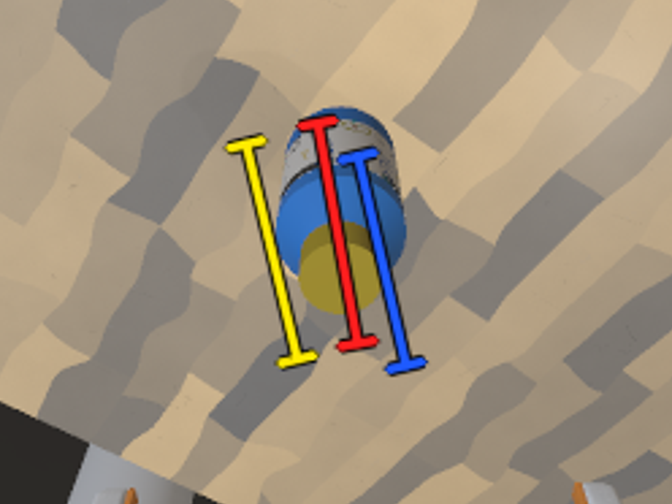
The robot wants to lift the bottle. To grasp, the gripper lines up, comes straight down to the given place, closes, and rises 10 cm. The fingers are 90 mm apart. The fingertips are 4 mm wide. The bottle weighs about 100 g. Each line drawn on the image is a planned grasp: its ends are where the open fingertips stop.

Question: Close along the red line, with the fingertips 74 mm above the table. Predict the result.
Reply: It's held firmly, and lifts cleanly.
